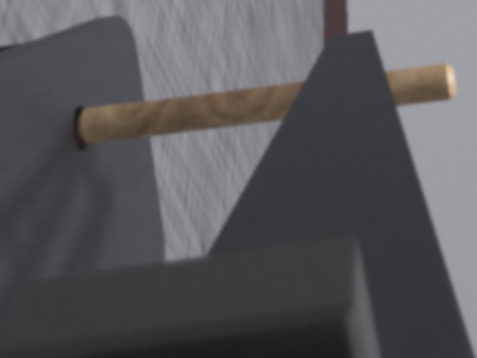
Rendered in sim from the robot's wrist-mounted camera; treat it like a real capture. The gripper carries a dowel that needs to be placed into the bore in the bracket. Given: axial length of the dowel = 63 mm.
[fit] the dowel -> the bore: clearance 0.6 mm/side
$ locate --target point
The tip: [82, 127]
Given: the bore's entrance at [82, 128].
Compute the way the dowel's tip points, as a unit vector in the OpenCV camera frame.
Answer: [-0.99, 0.14, 0.10]

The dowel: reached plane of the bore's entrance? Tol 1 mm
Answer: yes

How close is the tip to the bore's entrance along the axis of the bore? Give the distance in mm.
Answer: 0 mm

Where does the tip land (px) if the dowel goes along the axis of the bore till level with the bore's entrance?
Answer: [81, 127]

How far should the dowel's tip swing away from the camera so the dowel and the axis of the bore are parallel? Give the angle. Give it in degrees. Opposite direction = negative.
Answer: 0

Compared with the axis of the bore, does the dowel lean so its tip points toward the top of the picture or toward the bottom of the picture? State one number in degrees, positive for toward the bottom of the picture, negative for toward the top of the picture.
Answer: 0
